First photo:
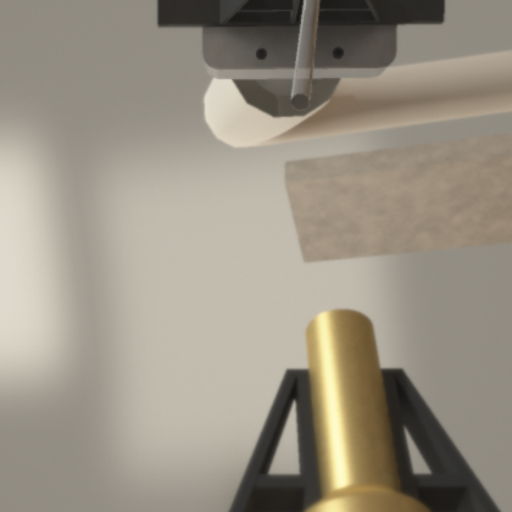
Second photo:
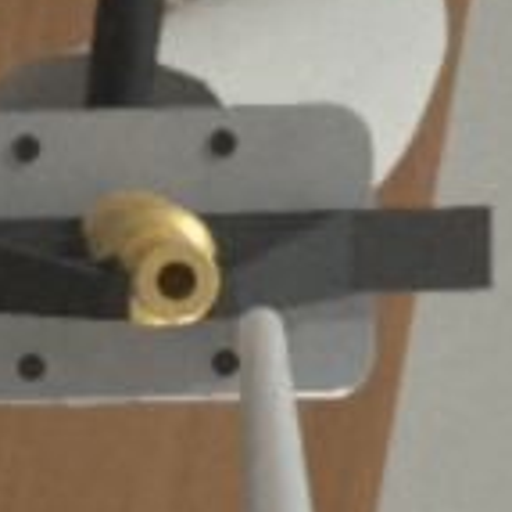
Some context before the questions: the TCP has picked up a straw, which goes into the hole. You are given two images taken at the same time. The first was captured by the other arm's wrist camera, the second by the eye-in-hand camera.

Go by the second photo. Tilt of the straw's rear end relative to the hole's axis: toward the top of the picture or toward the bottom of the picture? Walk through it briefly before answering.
Tip at [260, 329]
50 mm back along its center line: [267, 418]
If it were straight, that would be at [342, 389]
The difference has a component of 29.9 px toward the bottom of the picture
At about 12.72 px/mm, that's 29.9 / 12.72 = 2.4 mm
Its rear end leans asin(2.4 / 50) = 3° that way, so its tip points toward the top of the picture
Final answer: Down

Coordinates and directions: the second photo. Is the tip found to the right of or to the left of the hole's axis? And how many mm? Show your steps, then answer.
Tip at [260, 329], hole at [176, 281]
Gap along the axis ≈ 68.6 mm
Pushed straight in, it lands at [194, 279]
Its miss has a component of 17.4 px to the right
Scale that way ≈ 7.64 px/mm
Offset = 17.4 / 7.64 = 2.3 mm
Final answer: Right, 2.3 mm

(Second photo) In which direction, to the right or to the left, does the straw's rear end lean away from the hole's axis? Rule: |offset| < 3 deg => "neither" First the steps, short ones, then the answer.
Tip at [260, 329]
50 mm back along its center line: [267, 418]
If it were straight, that would be at [342, 389]
The difference has a component of 72.9 px to the left
At about 12.77 px/mm, that's 72.9 / 12.77 = 5.7 mm
Its rear end leans asin(5.7 / 50) = 7° that way, so its tip points to the right
Final answer: Left
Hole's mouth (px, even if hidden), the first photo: [339, 330]
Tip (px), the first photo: [300, 102]
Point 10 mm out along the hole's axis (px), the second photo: [183, 287]
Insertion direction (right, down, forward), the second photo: [0.02, -0.11, 0.99]
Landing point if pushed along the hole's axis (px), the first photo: [325, 330]
